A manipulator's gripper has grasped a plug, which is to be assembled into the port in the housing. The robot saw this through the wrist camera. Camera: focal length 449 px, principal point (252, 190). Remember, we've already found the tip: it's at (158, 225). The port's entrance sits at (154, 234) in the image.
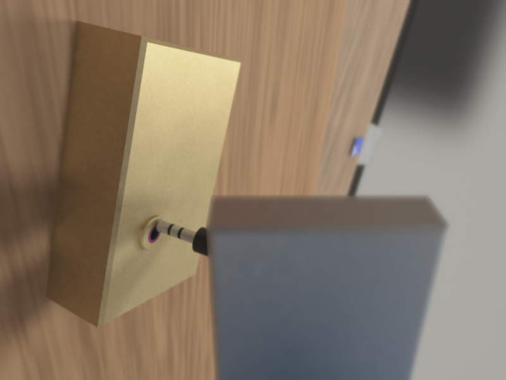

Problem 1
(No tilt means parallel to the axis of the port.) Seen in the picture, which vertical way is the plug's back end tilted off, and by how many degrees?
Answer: Up, 4°
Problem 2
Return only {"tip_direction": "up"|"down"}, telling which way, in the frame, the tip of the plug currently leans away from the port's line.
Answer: {"tip_direction": "down"}
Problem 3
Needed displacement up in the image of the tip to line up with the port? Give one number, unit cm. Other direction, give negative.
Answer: -0.29
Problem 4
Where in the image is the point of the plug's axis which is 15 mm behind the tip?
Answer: (202, 240)
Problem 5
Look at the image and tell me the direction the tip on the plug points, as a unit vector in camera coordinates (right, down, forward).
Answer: [-0.90, -0.26, 0.34]
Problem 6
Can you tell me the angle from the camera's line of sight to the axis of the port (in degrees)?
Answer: 58°
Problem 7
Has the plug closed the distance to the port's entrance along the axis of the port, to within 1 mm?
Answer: Yes
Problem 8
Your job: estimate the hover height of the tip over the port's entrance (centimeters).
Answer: 0.02 cm
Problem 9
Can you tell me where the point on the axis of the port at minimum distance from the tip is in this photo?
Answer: (155, 234)
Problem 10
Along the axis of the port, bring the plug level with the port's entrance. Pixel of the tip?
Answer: (158, 225)
